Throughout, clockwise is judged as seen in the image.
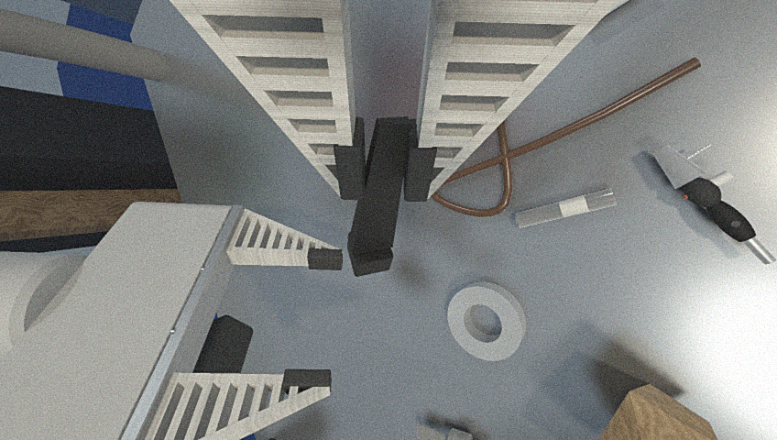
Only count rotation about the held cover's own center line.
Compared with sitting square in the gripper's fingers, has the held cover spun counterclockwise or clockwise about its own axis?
Counterclockwise
